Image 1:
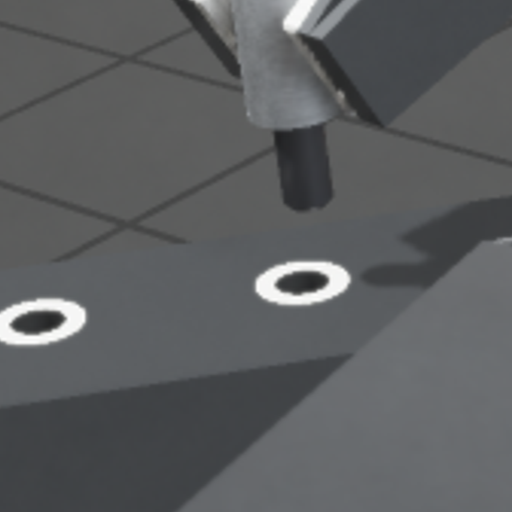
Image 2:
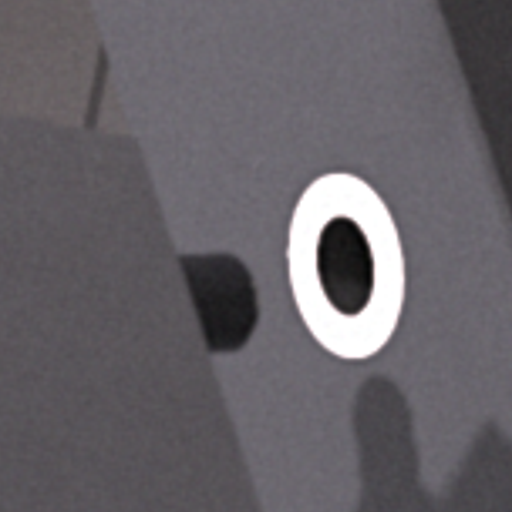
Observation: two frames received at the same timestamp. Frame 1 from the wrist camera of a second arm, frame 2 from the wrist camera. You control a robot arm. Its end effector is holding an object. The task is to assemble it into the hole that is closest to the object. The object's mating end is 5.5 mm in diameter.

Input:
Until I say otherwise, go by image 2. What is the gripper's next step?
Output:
Swing the object's back end 3° down in the image, pivoting on its tip. Move the object 1.3 mm up in the image and 1.6 mm away from the camera. Then slide it straight in.
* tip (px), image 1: [309, 205]
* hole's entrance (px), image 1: [302, 282]
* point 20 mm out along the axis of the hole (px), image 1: [285, 113]
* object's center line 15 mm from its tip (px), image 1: [291, 75]
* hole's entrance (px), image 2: [345, 265]
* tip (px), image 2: [239, 301]
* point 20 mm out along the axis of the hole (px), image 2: [45, 300]
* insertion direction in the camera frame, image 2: [0.87, -0.04, 0.50]
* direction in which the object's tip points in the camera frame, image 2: [0.86, 0.01, 0.52]
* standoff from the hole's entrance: 8.6 mm
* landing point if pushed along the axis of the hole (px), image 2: [364, 286]
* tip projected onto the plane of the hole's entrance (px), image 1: [316, 276]
